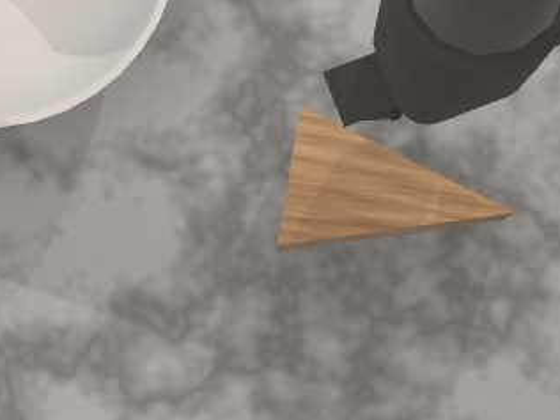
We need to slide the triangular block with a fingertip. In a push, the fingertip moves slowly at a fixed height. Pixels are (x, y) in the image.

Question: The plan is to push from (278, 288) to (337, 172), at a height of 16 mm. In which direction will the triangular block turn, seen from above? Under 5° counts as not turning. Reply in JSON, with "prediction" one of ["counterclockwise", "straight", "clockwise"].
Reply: {"prediction": "clockwise"}
